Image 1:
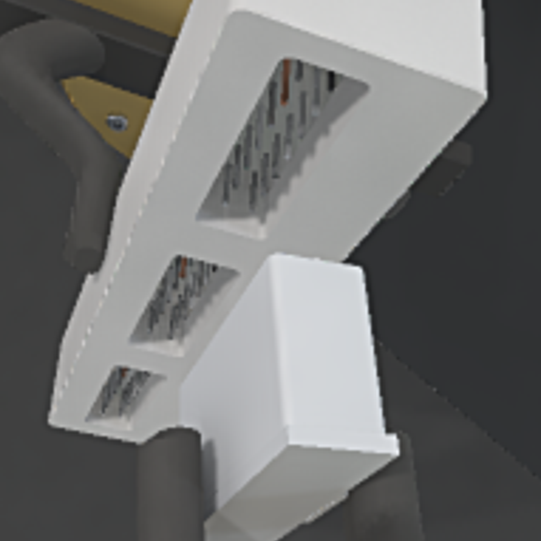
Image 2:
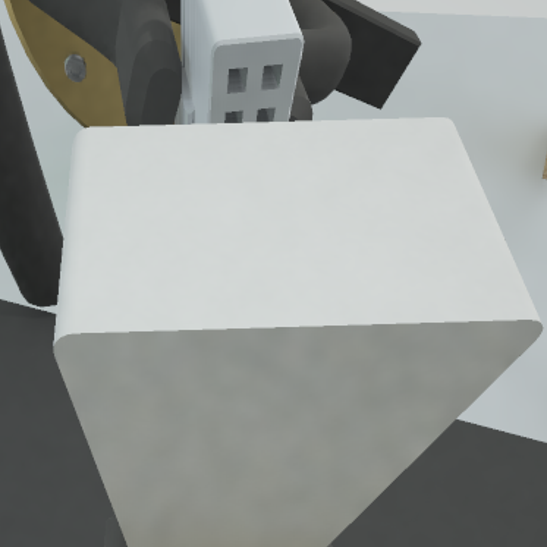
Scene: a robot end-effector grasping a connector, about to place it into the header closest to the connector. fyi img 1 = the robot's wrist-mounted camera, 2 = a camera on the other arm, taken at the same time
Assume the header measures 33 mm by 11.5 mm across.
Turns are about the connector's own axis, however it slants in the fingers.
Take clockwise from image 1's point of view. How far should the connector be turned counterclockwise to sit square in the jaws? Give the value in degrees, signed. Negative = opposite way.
20
